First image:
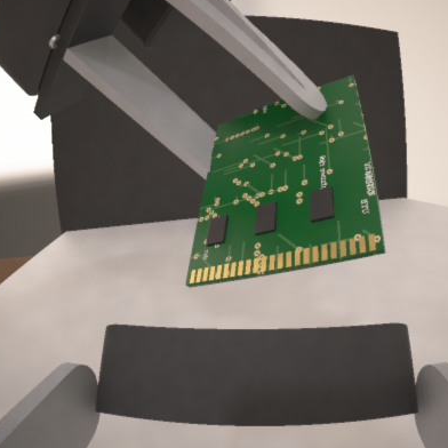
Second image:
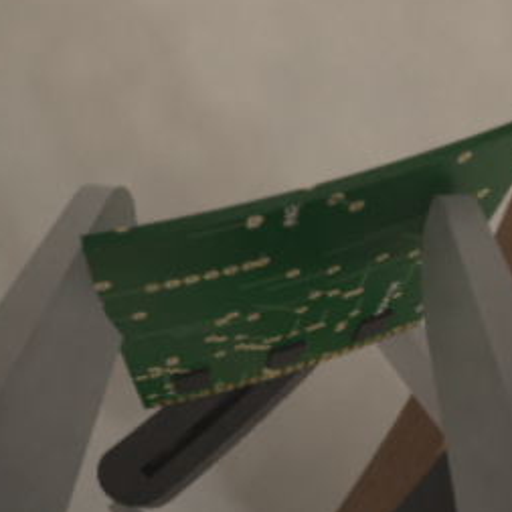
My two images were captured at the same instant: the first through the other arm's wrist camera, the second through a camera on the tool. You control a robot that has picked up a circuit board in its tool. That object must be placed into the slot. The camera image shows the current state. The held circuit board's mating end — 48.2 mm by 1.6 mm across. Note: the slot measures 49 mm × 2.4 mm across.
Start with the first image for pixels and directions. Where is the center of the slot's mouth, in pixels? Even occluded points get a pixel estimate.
(246, 335)
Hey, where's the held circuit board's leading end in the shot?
(273, 273)
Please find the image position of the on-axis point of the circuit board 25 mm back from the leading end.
(278, 183)
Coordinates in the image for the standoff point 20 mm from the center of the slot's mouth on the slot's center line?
(248, 252)
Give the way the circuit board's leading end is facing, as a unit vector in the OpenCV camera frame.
[-0.07, 0.82, -0.56]
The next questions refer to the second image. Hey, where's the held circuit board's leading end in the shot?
(286, 369)
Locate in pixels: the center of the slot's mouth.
(242, 389)
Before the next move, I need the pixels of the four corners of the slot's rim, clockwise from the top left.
(138, 469), (325, 300), (334, 307), (148, 479)
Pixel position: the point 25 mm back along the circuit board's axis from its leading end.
(304, 318)
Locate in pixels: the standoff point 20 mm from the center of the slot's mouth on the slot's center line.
(242, 365)
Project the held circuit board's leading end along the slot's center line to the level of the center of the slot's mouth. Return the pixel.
(282, 383)
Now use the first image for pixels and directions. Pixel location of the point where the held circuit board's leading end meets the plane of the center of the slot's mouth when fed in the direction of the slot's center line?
(274, 329)
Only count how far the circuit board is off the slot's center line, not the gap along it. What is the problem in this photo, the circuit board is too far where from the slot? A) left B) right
B
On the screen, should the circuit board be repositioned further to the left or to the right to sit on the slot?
It should be repositioned further to the left.
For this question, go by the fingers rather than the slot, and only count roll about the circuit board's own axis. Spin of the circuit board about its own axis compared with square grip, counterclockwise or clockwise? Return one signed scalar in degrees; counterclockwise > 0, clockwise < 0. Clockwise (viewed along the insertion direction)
+23
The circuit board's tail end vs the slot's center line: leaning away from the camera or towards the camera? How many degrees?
0°
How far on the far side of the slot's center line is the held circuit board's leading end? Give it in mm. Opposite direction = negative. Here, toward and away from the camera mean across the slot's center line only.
-5
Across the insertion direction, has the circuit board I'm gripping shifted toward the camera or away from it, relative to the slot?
It has shifted toward the camera.
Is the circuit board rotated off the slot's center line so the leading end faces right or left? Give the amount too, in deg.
4° left
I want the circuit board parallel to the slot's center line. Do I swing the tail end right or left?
left
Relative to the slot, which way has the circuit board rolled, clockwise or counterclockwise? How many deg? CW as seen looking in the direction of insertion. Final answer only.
27° clockwise
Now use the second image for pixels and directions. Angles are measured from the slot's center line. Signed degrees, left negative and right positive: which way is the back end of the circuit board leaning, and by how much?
+2°
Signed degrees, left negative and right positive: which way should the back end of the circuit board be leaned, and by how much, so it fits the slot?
-2°
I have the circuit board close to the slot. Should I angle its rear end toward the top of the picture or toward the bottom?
Bottom
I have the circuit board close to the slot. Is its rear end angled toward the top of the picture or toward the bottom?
Top
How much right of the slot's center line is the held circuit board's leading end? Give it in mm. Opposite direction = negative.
+7
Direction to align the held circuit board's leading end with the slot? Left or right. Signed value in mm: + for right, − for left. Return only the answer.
-7
